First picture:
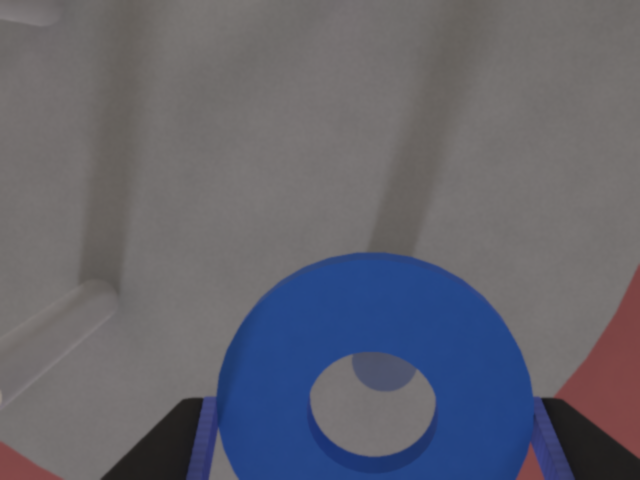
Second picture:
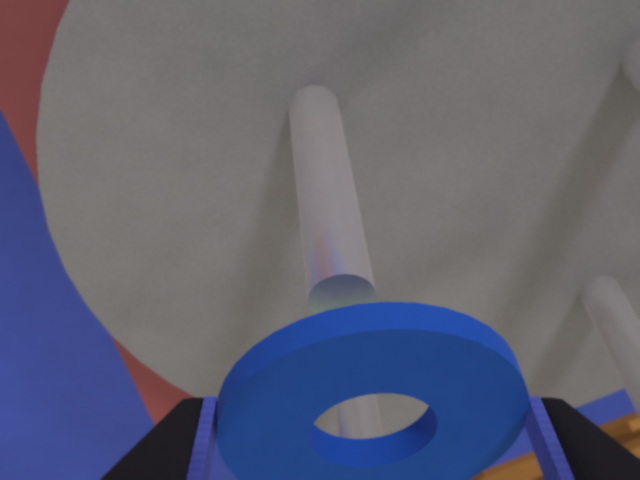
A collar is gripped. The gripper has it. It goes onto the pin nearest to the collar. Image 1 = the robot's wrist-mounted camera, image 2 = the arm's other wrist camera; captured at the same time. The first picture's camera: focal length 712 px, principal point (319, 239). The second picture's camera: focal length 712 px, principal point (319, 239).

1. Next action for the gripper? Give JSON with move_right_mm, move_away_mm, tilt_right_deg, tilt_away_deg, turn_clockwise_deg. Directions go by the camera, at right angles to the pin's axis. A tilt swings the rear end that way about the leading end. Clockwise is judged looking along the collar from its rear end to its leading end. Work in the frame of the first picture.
{"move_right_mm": 1.7, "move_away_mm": 1.7, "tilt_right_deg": 0, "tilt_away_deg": 0, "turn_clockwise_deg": 0}
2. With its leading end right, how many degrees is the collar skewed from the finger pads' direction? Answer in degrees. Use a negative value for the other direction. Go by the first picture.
4.9
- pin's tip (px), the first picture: (384, 361)
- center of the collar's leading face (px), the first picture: (372, 399)
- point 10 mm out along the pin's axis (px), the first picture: (385, 387)
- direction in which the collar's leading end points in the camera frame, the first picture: [0.09, -0.21, 0.97]
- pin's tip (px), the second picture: (341, 298)
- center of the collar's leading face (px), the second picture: (369, 403)
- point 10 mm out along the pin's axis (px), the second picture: (349, 350)
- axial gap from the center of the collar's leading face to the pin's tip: 17.8 mm
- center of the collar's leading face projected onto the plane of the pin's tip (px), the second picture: (353, 305)
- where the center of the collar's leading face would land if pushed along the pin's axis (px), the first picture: (373, 350)
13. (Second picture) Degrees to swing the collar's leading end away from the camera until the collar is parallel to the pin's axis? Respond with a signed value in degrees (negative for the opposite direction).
0.1
